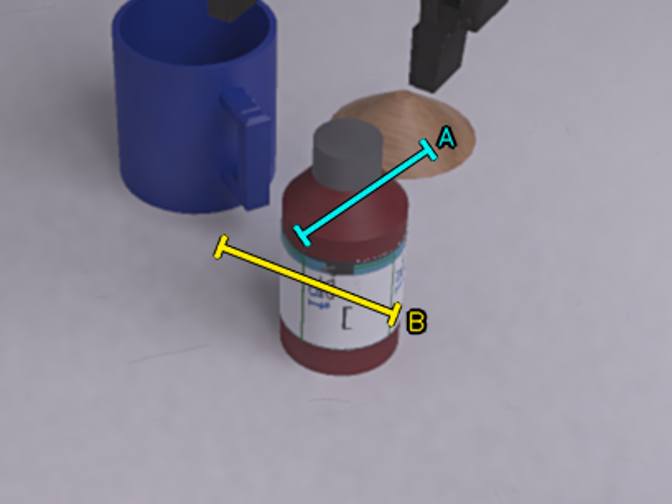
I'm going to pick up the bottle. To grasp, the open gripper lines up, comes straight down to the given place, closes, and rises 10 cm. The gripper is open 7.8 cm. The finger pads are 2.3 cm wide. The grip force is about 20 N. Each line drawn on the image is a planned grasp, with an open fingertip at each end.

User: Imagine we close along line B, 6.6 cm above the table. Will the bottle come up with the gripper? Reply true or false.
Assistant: false
